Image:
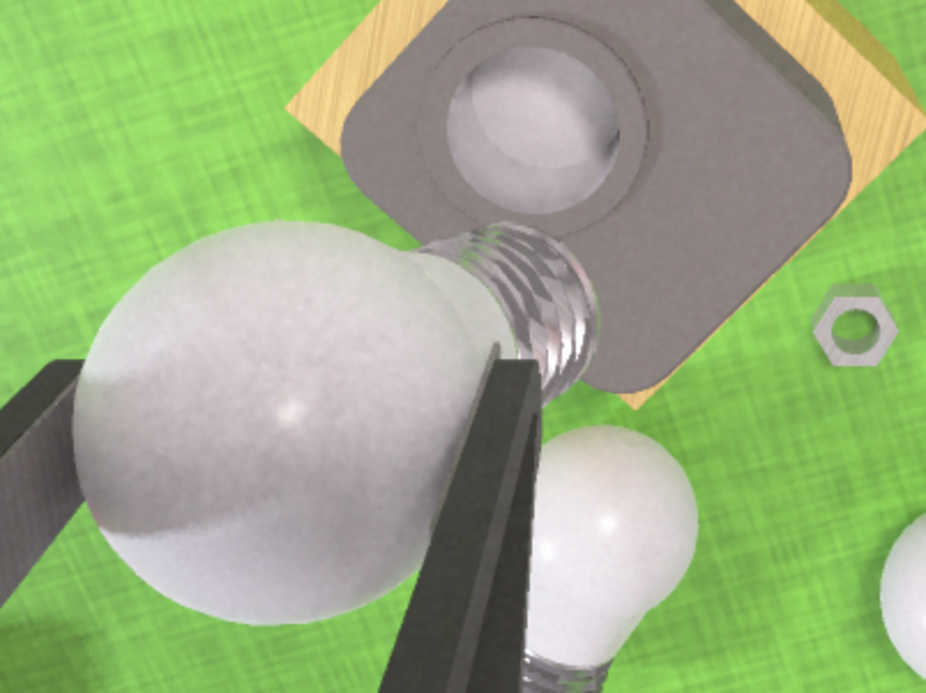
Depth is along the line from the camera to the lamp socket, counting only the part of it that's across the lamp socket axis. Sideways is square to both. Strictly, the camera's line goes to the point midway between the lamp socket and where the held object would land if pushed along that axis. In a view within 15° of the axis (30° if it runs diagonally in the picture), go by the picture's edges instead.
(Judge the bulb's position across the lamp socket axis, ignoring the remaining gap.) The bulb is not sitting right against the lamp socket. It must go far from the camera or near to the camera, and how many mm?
Near to the camera, by 15.9 mm.
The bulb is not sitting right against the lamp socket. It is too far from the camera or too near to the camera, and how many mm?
Too far from the camera, by 15.9 mm.
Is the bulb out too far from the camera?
Yes
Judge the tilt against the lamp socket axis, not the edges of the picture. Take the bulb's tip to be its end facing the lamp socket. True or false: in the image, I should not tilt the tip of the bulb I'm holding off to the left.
False
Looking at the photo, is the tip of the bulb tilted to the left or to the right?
To the right.
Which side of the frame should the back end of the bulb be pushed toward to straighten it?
Right
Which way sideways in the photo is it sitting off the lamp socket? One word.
right
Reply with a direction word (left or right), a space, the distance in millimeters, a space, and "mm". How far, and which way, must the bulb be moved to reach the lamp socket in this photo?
left 7.1 mm
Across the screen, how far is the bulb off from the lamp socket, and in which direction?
7.1 mm to the right
